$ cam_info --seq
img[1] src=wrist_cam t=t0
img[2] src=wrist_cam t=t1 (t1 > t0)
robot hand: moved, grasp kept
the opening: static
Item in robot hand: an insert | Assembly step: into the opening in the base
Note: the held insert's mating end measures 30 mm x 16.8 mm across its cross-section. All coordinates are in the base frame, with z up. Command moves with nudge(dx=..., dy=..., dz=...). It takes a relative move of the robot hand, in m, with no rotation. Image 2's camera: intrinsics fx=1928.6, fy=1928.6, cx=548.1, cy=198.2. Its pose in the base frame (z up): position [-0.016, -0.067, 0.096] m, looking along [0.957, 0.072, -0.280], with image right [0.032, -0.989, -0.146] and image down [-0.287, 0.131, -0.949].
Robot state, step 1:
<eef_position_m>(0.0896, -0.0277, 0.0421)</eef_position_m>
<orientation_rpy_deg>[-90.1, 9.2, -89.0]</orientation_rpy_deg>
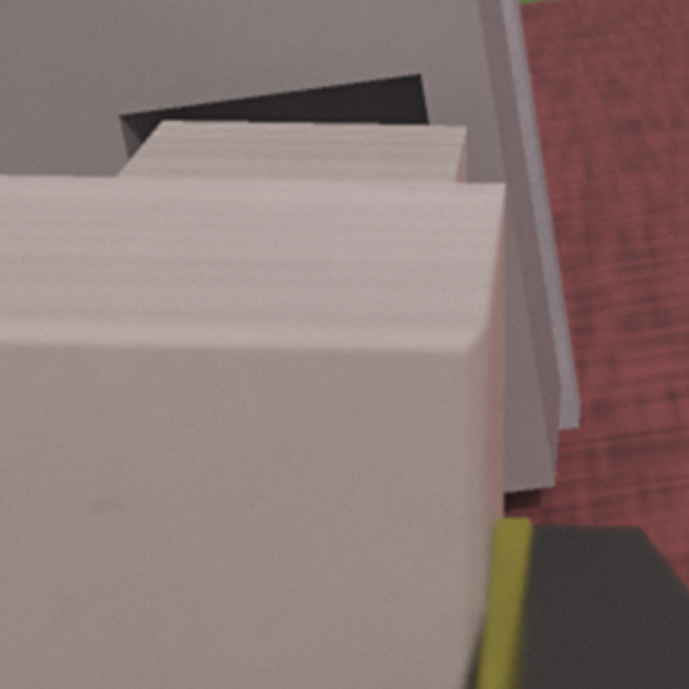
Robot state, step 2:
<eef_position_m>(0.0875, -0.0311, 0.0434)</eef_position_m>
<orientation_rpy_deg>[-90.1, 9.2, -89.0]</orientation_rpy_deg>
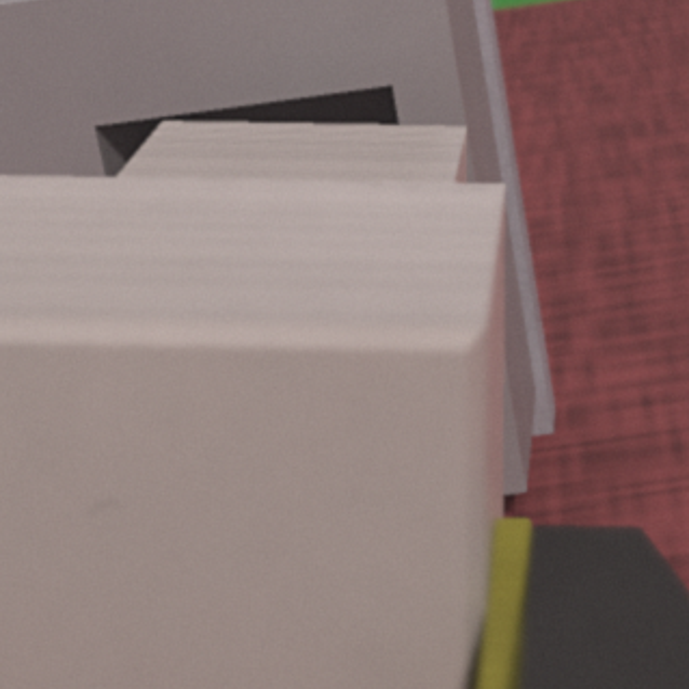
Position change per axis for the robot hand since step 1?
(-0.0021, -0.0034, 0.0013)
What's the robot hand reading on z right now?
0.0434
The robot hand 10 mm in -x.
nudge(dx=-0.0100, dy=0.0000, dz=0.0000)
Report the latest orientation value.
[-90.1, 9.2, -89.0]
